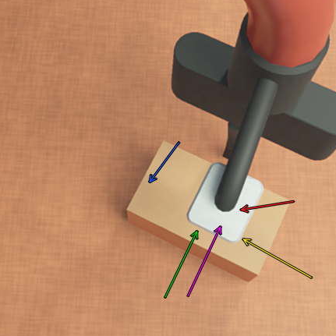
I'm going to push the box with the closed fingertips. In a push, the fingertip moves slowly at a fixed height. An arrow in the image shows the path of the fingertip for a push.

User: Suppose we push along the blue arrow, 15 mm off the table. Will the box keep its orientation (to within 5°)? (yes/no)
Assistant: no
